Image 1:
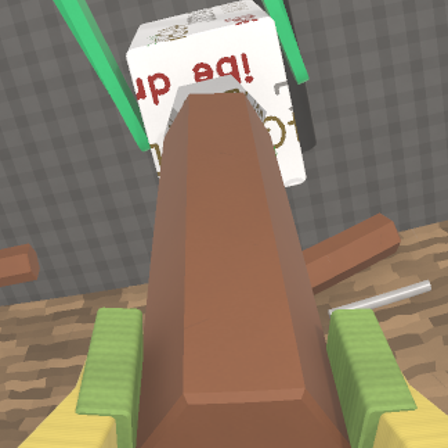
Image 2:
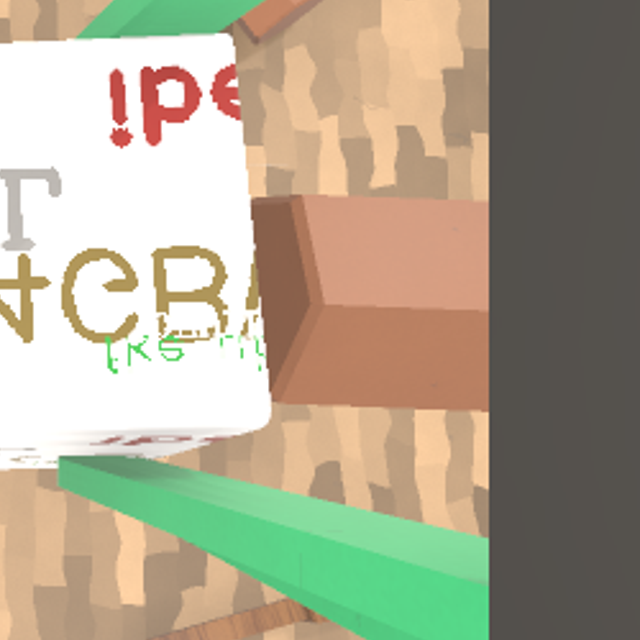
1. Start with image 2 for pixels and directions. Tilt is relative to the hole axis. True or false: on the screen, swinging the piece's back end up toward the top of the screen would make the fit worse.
False
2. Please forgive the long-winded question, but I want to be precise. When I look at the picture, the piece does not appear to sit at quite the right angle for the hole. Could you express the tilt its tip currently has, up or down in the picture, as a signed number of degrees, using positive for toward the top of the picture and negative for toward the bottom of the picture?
+4°
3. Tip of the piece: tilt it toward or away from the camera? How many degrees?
Away, 4°
